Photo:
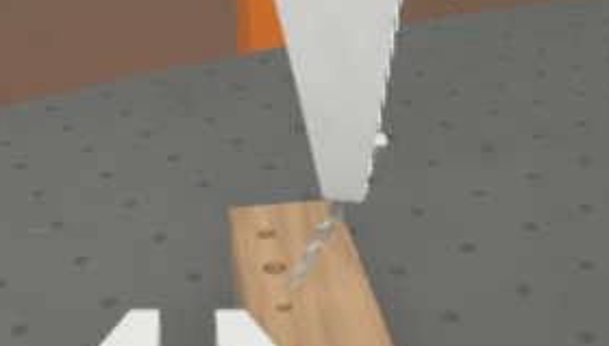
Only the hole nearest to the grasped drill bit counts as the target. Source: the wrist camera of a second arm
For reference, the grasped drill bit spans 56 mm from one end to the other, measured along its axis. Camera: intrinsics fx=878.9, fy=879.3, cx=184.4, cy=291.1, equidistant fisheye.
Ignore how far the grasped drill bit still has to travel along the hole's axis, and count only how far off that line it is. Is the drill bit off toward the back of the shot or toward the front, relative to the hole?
Toward the back

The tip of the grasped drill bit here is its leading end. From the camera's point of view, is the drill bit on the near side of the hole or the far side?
The far side.

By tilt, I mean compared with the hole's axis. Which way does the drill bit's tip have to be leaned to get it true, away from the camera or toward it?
Toward

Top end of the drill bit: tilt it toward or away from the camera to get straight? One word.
away

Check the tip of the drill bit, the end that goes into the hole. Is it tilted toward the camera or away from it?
Away from it

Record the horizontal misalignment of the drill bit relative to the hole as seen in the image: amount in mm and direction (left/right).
2.2 mm right

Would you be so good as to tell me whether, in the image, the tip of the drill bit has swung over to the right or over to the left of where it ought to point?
It has swung 20° over to the left.

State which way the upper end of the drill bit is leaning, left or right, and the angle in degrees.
Right, 20 degrees
